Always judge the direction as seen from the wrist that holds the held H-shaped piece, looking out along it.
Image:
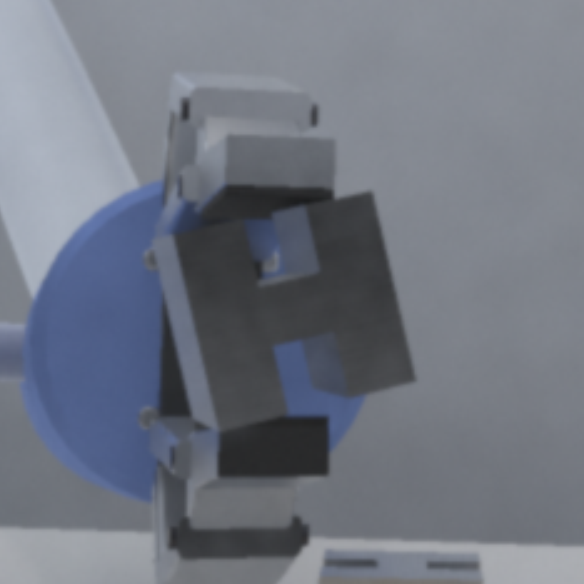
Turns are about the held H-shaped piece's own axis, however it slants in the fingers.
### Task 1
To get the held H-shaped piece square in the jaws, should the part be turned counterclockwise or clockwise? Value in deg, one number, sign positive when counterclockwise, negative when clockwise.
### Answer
15

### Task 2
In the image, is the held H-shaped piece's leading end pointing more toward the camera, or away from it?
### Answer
Toward
